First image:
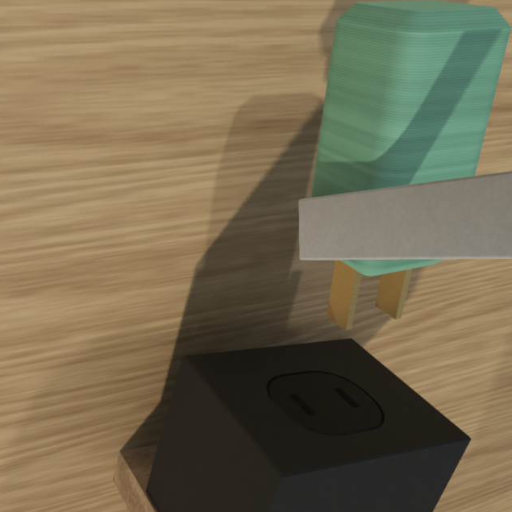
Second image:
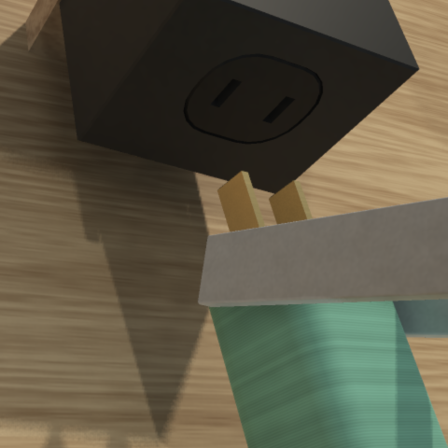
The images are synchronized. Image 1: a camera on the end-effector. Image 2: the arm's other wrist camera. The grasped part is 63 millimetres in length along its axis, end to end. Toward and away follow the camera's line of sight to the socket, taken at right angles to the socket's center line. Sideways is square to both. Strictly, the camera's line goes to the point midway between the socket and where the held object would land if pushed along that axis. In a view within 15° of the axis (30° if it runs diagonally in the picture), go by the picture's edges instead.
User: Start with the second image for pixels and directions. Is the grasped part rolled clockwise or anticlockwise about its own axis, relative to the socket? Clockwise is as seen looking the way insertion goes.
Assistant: clockwise

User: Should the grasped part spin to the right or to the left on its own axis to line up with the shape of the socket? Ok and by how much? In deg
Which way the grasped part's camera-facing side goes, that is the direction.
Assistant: 3° left

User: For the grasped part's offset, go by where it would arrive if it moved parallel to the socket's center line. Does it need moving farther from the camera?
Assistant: Yes.

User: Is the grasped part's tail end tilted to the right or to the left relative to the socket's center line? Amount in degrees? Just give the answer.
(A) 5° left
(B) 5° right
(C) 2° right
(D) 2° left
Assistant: C

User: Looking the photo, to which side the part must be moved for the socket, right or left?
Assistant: Right

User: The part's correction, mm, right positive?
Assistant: 3.0 mm

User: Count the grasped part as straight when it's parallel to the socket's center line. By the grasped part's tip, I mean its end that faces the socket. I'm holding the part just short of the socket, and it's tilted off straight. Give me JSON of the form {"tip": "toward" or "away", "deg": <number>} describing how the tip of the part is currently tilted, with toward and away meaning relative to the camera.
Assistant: {"tip": "toward", "deg": 9}
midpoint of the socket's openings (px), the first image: [325, 401]
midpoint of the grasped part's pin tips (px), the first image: [363, 318]
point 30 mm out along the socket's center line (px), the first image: [371, 284]
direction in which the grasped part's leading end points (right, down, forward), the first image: [0.00, 0.90, 0.43]
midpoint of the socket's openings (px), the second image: [252, 101]
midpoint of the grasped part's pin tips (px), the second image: [258, 184]
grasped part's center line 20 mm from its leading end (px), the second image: [290, 282]
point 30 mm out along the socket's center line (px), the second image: [288, 224]
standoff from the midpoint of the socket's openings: 20.7 mm
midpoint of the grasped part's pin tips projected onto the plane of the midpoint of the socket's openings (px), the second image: [235, 102]
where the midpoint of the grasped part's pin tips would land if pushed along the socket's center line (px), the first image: [332, 396]

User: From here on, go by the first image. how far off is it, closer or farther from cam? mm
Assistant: farther, 3.2 mm

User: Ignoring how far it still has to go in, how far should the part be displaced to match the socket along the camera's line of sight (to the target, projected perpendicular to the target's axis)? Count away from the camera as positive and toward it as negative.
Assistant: -3.2 mm
